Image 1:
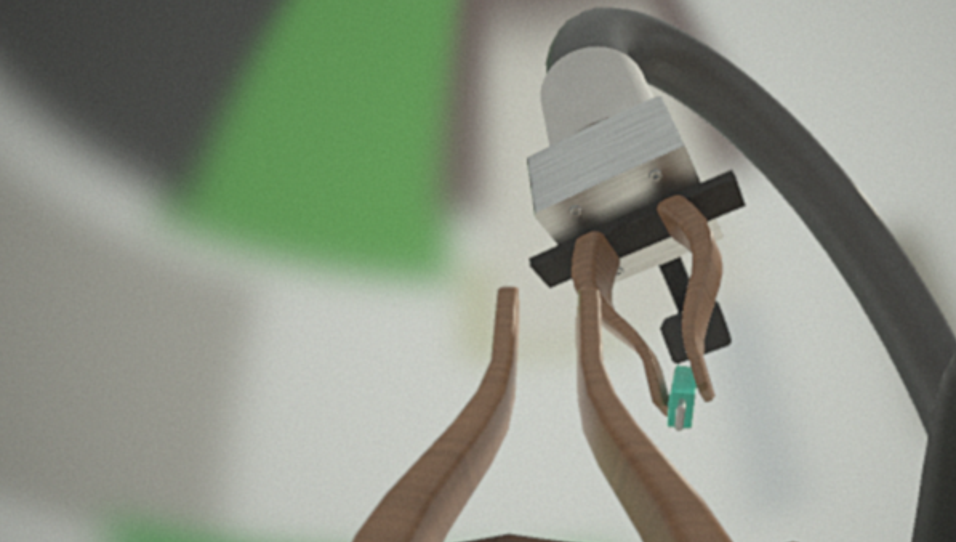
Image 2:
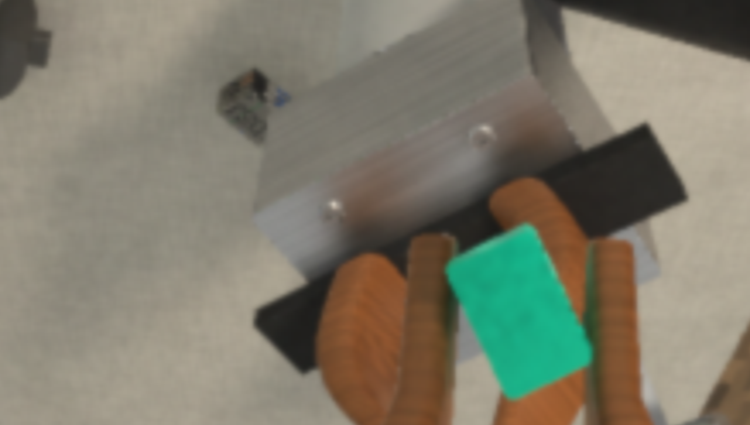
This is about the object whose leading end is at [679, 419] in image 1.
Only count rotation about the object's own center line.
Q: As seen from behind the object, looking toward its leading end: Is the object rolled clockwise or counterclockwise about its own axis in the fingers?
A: counterclockwise

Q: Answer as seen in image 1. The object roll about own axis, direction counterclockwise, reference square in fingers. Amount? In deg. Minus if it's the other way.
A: -27

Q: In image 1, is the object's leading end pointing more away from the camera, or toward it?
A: toward
